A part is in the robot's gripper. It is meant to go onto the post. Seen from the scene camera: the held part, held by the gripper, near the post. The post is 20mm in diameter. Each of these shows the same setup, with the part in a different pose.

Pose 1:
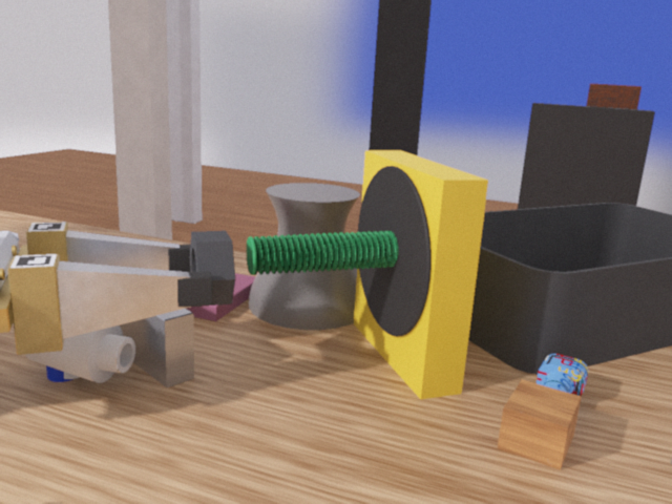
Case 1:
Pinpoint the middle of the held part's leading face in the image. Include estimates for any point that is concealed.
(229, 266)

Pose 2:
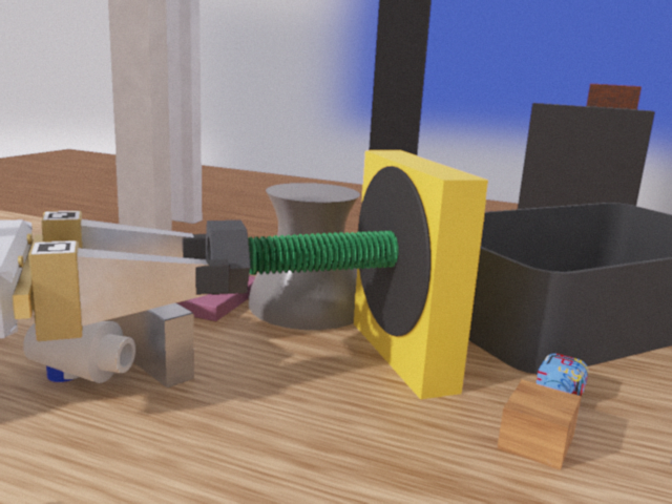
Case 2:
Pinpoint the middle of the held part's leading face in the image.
(244, 255)

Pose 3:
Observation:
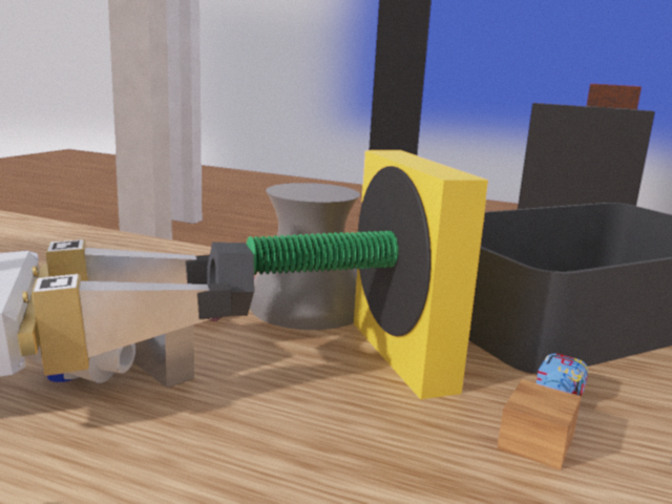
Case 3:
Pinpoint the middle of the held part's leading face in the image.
(247, 278)

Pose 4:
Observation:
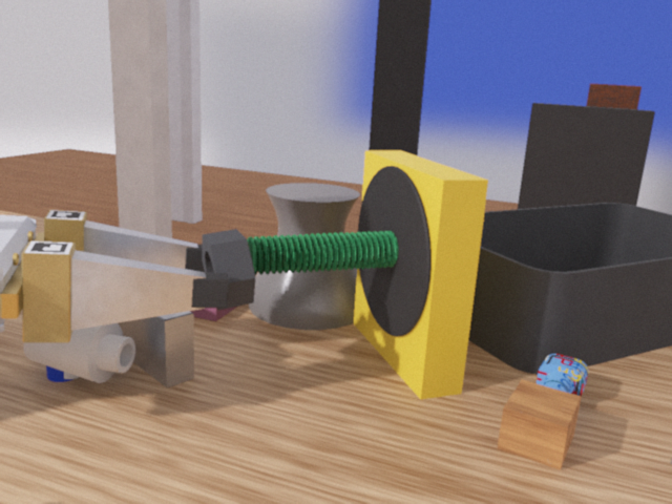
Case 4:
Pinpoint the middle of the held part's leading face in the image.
(245, 265)

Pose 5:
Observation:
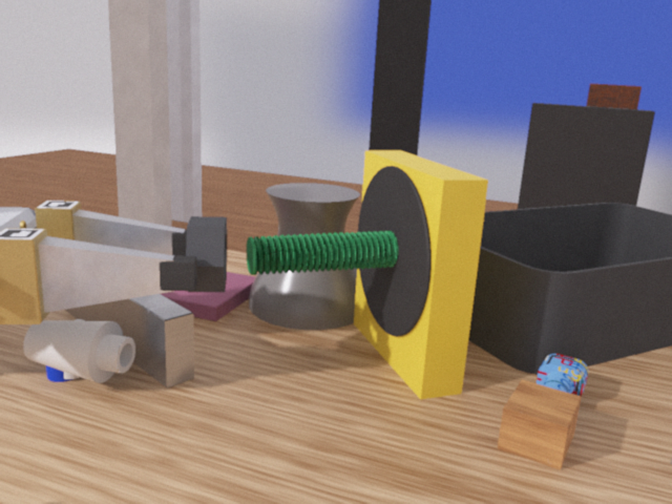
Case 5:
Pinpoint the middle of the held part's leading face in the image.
(225, 254)

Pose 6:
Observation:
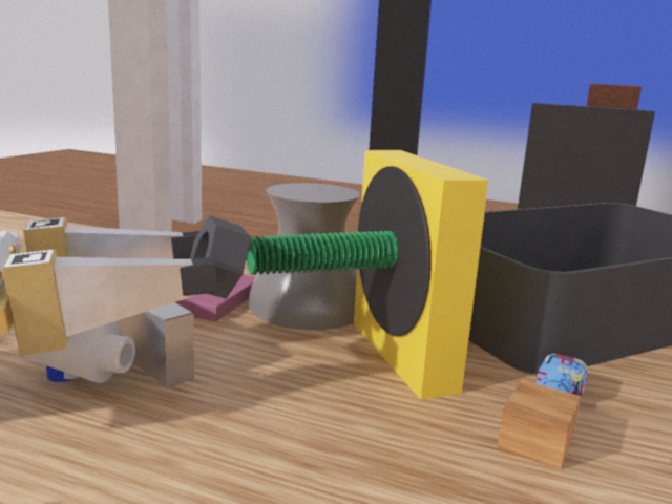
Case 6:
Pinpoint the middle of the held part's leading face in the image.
(234, 261)

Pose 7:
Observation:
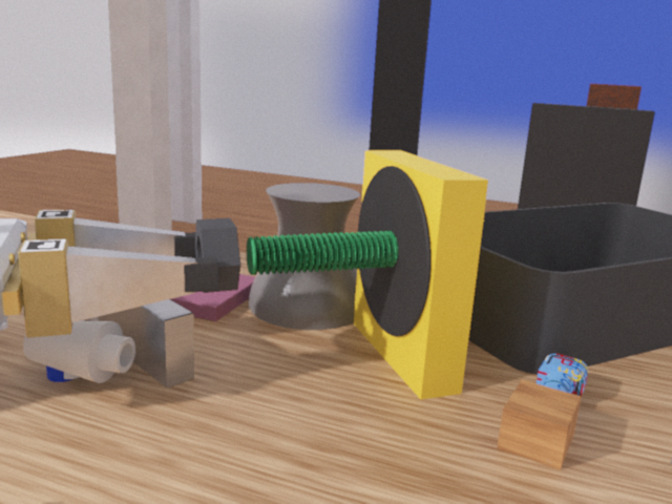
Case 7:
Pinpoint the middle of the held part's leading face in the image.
(234, 253)

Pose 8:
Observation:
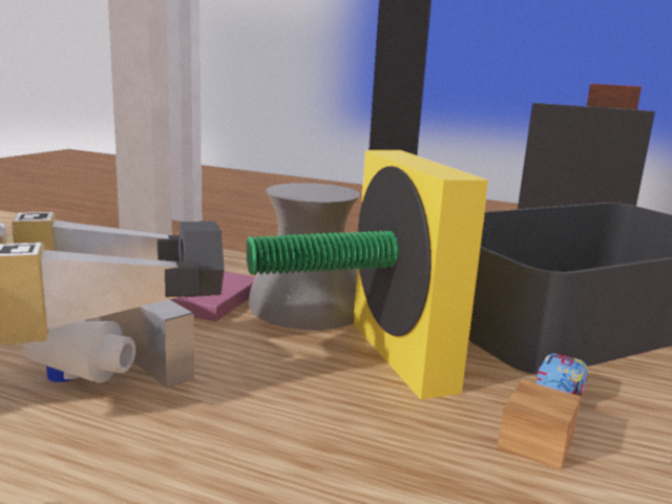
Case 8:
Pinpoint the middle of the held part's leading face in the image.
(218, 257)
